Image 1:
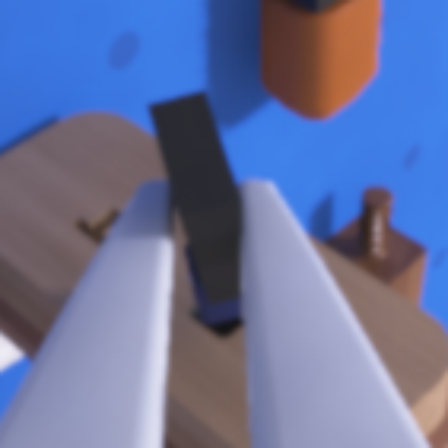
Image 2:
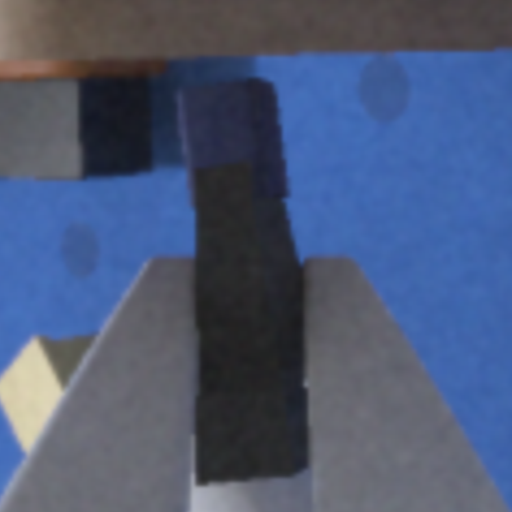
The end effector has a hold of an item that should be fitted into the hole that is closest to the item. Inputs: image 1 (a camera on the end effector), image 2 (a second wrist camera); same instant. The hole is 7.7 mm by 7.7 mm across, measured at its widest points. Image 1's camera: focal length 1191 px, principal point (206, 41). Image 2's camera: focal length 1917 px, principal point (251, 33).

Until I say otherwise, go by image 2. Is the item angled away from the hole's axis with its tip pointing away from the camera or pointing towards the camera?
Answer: Away

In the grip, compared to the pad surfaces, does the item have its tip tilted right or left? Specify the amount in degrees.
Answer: Left, 7°

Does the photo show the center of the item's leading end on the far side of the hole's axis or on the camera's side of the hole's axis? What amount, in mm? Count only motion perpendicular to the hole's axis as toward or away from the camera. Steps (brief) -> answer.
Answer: Image 2: tip at (226, 85), hole at (223, 55)
Image 1: tip at (221, 300), hole at (223, 311)
Let g be the gap along the axis, d the offset away from image 2's camera, and s the offset to the right in image 2
s ≈ 0.2 mm
In image 2 it looks 2.5 mm out along the axis: 1.0 g = 2.5
In image 1 it looks 1.6 mm out along the axis: 0.67 g + 0.75 d + 0.01 s = 1.6
Solving: g = 2.5 mm, d = -0.1 mm
So: Camera's side, 0.1 mm

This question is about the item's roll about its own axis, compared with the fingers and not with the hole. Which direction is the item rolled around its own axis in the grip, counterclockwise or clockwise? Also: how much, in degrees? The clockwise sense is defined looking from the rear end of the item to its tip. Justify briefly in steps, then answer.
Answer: Across its tip, its midline runs from (184, 91) to (268, 79)
Square in the fingers, that would run from (182, 90) to (269, 80)
So it's rolled about 13° counterclockwise
So: Counterclockwise, 13°

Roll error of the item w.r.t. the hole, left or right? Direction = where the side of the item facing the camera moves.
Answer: Right

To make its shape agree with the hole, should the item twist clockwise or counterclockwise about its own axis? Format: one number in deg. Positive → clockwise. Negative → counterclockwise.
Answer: -32

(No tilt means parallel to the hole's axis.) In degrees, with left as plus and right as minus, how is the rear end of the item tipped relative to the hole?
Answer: -6°

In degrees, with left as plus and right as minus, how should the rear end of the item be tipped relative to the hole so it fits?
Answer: +6°
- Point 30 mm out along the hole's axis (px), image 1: (220, 151)
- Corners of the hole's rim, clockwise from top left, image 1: (185, 312), (222, 283), (261, 311), (223, 341)
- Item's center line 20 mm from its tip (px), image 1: (203, 208)
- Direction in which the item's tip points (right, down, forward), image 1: [0.13, 0.74, 0.66]
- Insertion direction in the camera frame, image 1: [0.02, 0.82, 0.58]
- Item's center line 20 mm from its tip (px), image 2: (256, 326)
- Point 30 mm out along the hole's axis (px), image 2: (230, 416)
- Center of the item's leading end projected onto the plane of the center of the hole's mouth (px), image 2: (225, 55)
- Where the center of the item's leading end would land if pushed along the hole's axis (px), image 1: (221, 312)
